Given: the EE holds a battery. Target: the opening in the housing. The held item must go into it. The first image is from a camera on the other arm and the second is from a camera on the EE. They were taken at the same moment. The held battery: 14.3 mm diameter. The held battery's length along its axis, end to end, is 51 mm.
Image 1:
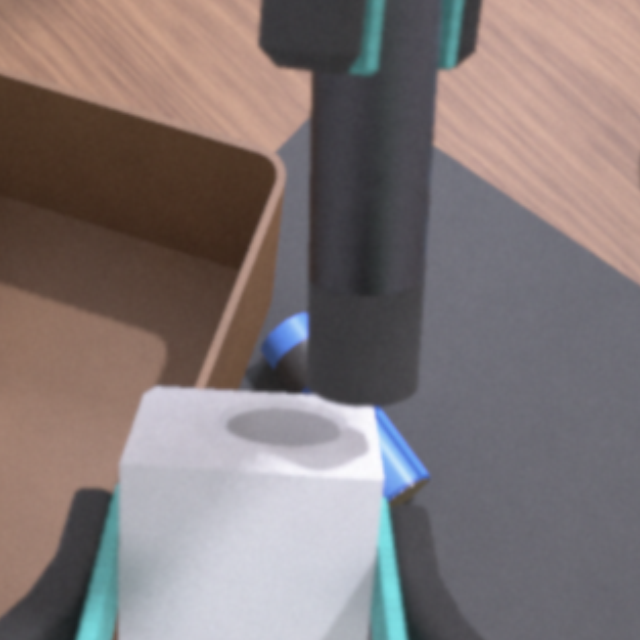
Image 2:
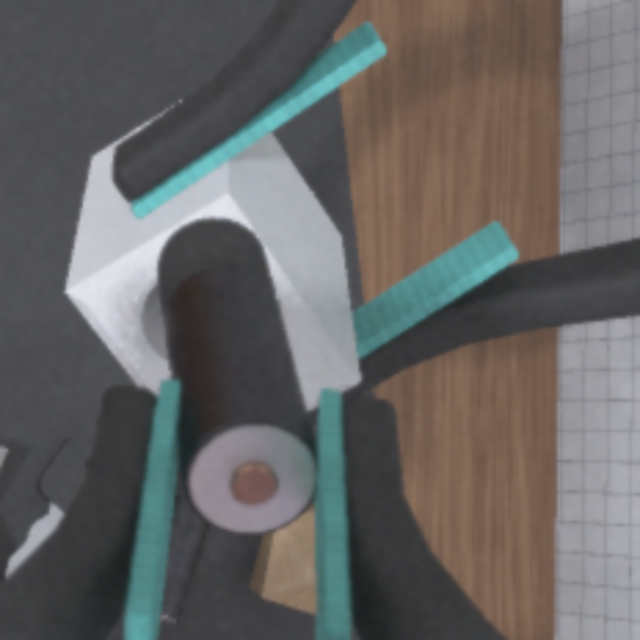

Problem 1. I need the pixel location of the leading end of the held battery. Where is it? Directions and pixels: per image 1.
[361, 386]
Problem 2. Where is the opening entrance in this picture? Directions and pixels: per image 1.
[283, 421]
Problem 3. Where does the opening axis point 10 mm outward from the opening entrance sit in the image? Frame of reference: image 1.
[288, 352]
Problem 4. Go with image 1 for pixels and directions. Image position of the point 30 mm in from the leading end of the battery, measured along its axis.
[371, 150]
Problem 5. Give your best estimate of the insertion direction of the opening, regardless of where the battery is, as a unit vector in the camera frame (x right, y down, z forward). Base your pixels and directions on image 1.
[-0.03, 0.91, 0.41]
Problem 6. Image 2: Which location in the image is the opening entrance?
[198, 323]
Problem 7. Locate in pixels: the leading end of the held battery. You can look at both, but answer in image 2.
[211, 266]
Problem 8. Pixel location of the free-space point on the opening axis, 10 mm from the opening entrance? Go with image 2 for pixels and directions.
[197, 358]
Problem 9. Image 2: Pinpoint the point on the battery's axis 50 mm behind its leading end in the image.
[253, 480]
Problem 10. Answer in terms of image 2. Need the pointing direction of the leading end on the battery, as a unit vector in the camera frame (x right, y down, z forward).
[-0.08, -0.49, 0.87]
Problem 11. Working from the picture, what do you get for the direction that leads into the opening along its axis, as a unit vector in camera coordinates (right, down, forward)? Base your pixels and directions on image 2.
[0.02, -0.49, 0.87]
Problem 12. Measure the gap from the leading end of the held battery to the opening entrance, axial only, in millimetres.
8.7 mm
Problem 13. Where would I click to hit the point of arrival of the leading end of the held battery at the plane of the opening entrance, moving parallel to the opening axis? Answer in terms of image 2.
[212, 238]
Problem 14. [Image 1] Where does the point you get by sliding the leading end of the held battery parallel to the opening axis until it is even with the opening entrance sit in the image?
[356, 449]
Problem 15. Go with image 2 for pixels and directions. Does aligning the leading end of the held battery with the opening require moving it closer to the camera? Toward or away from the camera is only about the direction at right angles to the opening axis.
No
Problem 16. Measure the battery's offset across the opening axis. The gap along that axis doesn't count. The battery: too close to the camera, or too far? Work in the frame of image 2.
Too close
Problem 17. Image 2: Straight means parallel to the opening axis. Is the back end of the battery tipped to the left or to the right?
right
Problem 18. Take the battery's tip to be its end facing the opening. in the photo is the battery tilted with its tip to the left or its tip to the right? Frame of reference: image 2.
left
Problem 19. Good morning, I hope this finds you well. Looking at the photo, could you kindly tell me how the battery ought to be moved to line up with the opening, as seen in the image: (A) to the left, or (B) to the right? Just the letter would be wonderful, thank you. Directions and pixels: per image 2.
A
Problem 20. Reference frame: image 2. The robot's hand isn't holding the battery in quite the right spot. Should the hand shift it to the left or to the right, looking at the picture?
It should shift it to the left.
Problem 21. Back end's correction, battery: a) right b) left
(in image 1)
a
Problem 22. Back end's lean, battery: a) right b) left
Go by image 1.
b
